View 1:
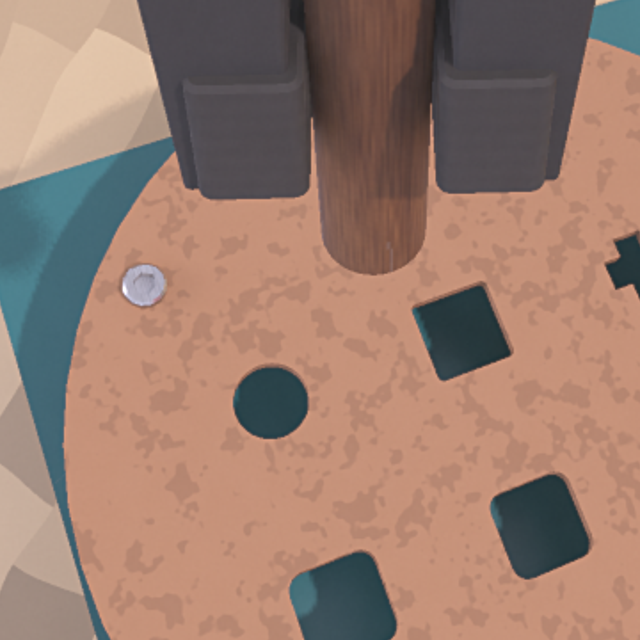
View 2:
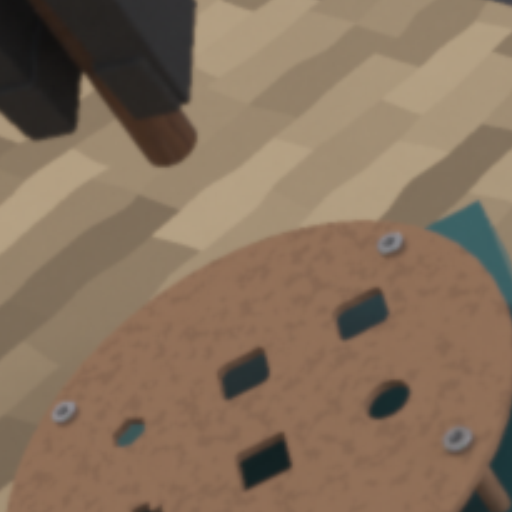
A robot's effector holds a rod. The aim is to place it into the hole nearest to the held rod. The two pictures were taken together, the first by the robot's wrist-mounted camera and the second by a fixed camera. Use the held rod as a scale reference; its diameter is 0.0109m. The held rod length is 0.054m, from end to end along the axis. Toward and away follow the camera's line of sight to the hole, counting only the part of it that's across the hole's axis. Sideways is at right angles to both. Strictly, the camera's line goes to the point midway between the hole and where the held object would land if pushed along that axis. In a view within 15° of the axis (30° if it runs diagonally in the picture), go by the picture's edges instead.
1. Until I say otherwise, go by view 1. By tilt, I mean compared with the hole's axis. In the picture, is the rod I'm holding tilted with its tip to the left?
No
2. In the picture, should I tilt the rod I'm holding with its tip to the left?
Yes
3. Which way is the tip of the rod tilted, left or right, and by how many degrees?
Right, 5.9 degrees
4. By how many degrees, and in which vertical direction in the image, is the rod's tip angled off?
9.3° down
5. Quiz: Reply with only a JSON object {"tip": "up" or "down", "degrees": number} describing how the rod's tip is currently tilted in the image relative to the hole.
{"tip": "down", "degrees": 9.3}
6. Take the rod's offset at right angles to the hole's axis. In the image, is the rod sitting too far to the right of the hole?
Yes
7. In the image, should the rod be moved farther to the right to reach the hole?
No
